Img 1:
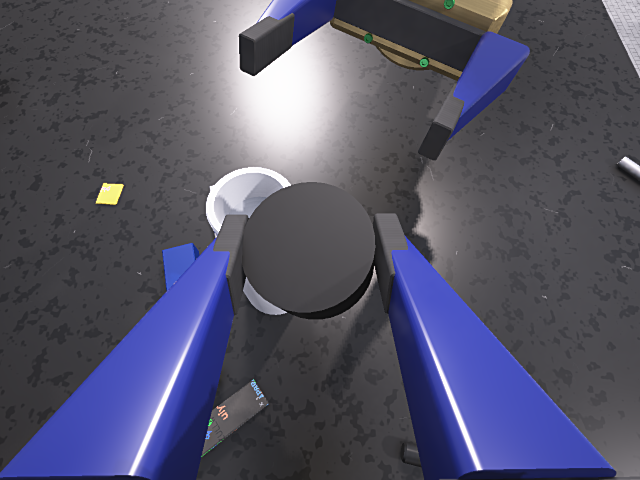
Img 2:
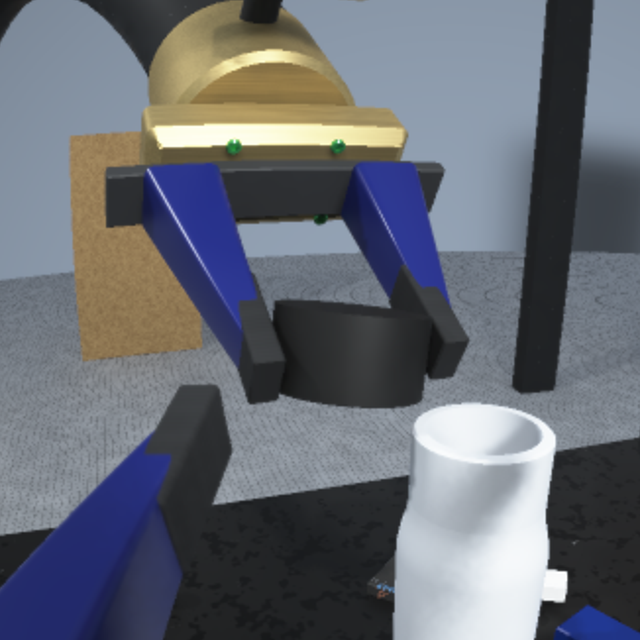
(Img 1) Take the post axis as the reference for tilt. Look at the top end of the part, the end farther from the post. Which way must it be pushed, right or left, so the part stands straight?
Right

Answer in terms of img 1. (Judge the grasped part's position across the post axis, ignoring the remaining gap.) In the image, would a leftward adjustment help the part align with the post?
Yes

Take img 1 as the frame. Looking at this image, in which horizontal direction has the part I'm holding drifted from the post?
To the right.

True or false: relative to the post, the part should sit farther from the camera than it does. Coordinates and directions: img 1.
True

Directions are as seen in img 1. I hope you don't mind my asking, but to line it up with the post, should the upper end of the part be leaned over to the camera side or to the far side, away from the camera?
Far side

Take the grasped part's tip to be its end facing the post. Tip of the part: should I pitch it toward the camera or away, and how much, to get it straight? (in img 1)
Toward, 5°

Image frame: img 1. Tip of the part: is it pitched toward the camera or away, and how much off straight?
Away, 5°
